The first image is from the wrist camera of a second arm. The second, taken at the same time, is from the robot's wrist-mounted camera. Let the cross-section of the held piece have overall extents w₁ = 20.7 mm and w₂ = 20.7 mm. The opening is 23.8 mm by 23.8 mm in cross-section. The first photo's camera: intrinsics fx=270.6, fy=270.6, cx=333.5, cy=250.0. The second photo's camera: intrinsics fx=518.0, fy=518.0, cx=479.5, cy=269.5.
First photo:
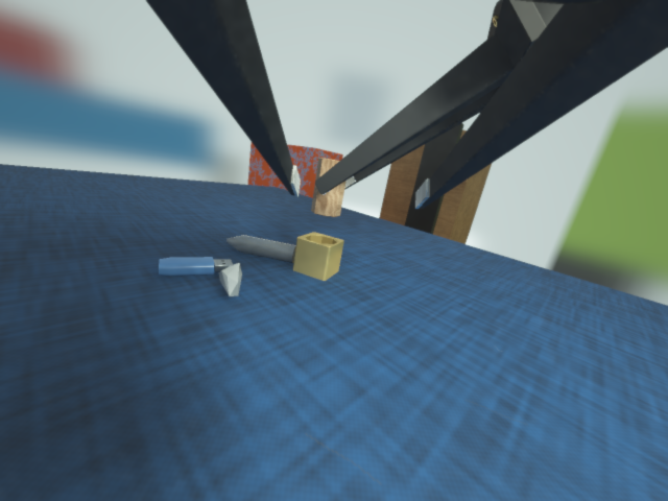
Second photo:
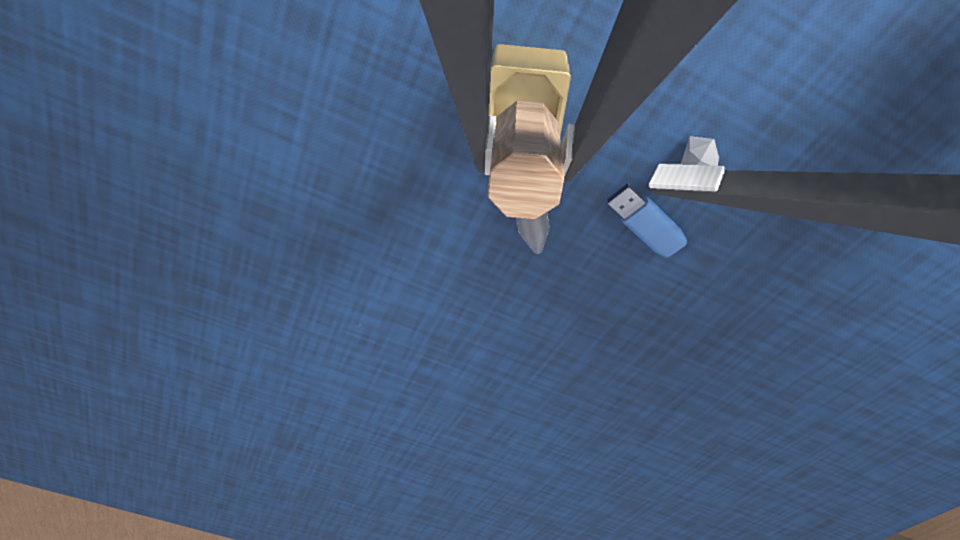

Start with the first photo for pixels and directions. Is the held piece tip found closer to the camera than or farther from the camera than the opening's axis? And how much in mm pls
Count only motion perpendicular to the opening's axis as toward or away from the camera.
0.2 mm closer
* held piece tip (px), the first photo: (325, 213)
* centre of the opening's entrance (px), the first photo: (321, 238)
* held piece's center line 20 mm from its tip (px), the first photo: (329, 187)
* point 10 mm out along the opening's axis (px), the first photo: (323, 226)
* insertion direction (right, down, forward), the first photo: [-0.17, 0.94, 0.29]
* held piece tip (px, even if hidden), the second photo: (526, 130)
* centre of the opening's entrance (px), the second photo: (525, 108)
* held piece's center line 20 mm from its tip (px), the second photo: (525, 157)
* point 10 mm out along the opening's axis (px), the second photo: (525, 119)
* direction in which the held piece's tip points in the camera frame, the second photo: [0.08, -0.62, 0.78]
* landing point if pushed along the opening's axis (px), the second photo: (526, 108)
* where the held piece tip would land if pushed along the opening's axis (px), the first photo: (321, 238)
